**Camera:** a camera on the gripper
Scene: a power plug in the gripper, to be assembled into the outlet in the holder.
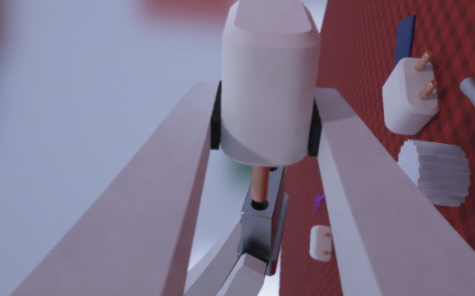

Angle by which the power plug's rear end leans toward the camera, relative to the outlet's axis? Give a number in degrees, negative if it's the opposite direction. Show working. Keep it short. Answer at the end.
Tip at (259, 175)
30 mm back along its center line: (266, 84)
If it were straight, that would be at (260, 85)
The difference has a component of 1.6 px away from the camera
At about 1.73 px/mm, that's 1.6 / 1.73 = 0.9 mm
Its rear end leans asin(0.9 / 30) = 2° that way, so its tip points toward the camera
=> -2

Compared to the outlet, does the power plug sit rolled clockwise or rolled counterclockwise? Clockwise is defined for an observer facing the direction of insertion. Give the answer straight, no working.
counterclockwise

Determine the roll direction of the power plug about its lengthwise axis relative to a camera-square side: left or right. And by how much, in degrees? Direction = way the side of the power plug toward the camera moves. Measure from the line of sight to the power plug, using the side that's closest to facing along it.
right, 2°

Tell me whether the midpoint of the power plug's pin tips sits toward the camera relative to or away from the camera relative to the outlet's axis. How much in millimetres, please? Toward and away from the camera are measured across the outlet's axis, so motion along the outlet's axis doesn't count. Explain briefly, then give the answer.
Tip at (259, 175), outlet at (265, 183)
Gap along the axis ≈ 13.4 mm
Pushed straight in, it lands at (258, 209)
Its miss has a component of 25.8 px toward the camera
Scale that way ≈ 2.2 px/mm
Offset = 25.8 / 2.2 = 11.7 mm
=> toward, 11.7 mm

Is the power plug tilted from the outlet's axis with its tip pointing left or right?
left

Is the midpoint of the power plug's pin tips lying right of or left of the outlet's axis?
left

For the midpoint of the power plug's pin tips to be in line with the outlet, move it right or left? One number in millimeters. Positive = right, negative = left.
1.9

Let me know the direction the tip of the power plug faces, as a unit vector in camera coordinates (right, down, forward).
[-0.02, 0.91, 0.41]
